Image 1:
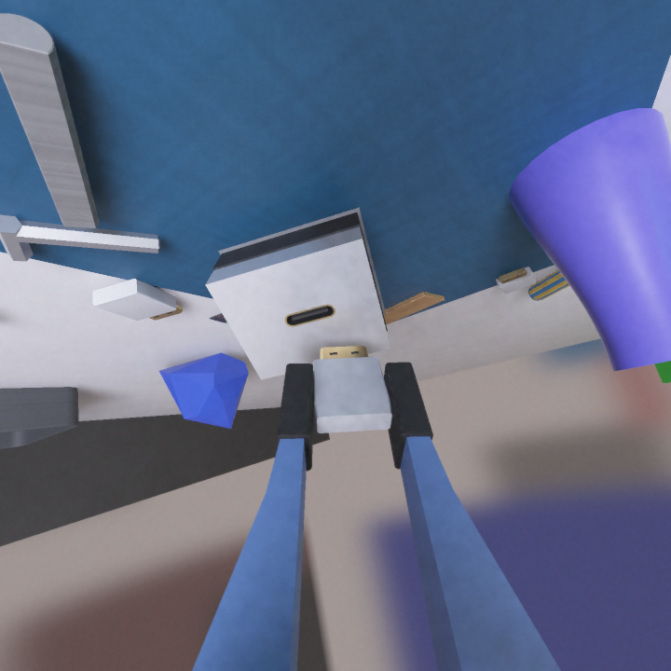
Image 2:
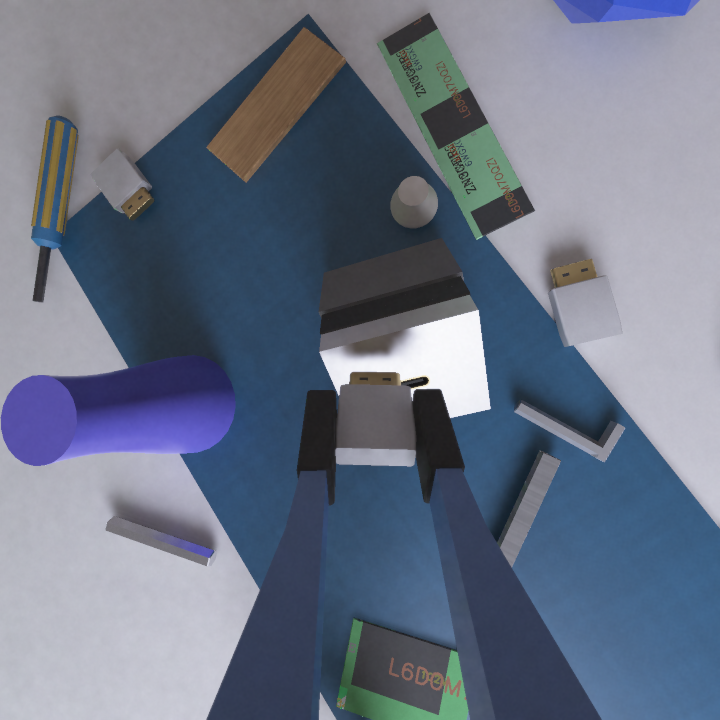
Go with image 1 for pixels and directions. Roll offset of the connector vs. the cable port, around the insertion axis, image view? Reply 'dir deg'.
cw 16.9
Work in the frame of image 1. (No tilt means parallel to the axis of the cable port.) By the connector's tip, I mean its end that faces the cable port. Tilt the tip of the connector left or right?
Right
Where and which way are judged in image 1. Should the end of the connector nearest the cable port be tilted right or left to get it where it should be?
right
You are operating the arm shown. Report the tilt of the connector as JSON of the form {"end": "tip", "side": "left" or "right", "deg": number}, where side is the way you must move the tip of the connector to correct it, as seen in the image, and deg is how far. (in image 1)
{"end": "tip", "side": "right", "deg": 3.0}
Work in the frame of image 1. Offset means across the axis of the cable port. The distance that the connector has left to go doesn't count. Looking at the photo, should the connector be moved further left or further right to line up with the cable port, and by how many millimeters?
Further left, 13 mm
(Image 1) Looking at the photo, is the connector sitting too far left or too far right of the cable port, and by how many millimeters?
Too far right, 13 mm
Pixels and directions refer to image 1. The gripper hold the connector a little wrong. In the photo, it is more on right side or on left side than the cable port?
Right side
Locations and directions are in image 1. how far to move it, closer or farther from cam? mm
closer, 11 mm
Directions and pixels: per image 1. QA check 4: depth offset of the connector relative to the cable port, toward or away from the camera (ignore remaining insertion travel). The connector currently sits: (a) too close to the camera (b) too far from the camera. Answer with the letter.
b
